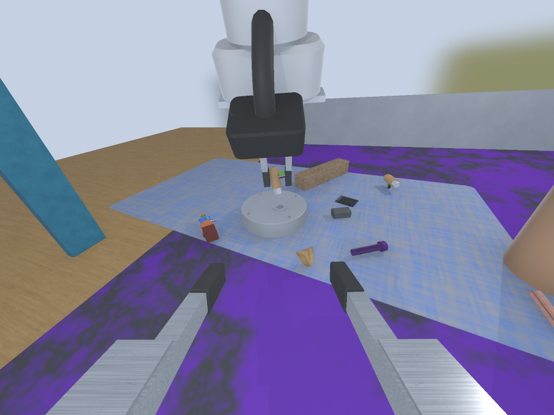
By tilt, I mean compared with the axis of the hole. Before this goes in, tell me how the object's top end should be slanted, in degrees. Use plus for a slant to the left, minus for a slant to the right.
-10°
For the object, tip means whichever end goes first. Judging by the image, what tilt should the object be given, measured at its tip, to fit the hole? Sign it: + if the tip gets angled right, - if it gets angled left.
-10°
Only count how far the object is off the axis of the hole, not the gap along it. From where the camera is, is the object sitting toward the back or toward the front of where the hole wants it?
front
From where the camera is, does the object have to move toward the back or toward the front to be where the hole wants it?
back
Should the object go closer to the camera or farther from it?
Farther
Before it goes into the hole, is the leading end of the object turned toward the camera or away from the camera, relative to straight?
toward
